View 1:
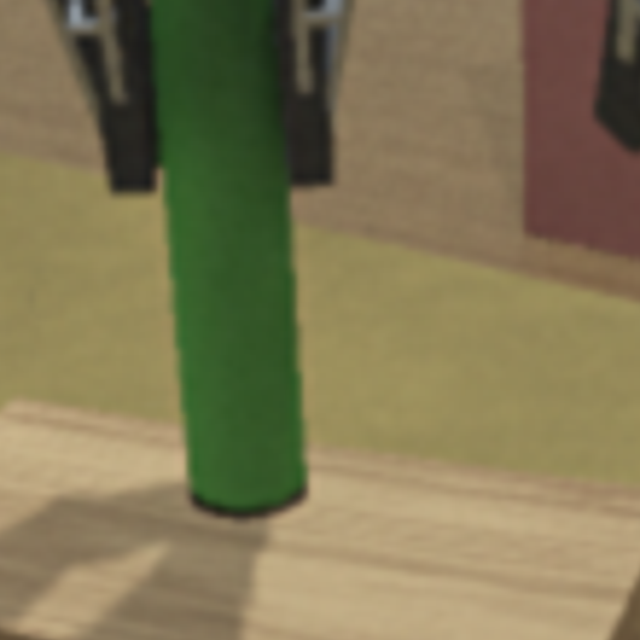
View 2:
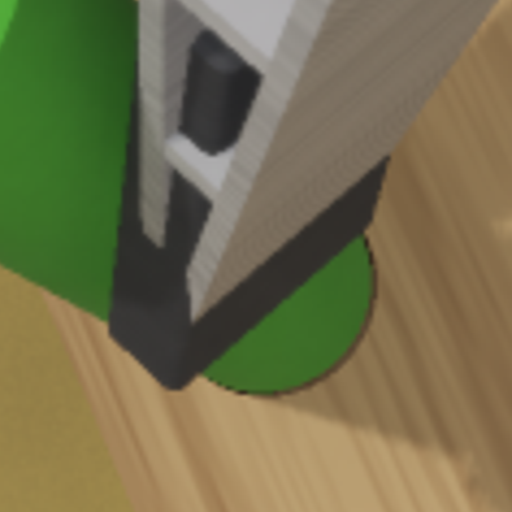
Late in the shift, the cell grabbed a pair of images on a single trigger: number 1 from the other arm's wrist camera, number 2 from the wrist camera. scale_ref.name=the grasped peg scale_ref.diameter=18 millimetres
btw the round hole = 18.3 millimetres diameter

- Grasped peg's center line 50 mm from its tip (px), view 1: (225, 171)
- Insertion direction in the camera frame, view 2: [0.30, 0.09, 0.95]
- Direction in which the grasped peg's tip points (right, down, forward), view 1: [0.02, 0.95, 0.30]
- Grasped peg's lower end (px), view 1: (248, 489)
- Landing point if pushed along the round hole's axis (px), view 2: (268, 288)
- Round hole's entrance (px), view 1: (249, 490)
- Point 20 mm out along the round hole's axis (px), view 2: (214, 248)
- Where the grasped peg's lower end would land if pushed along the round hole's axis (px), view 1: (249, 490)
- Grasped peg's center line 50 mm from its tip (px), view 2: (113, 171)

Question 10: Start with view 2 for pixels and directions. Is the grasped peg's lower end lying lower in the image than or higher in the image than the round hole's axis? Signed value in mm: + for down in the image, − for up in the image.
0.0
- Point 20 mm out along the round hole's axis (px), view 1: (239, 368)
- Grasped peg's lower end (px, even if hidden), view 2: (267, 287)
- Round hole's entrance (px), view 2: (268, 288)
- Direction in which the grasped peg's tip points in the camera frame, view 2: [0.30, 0.09, 0.95]
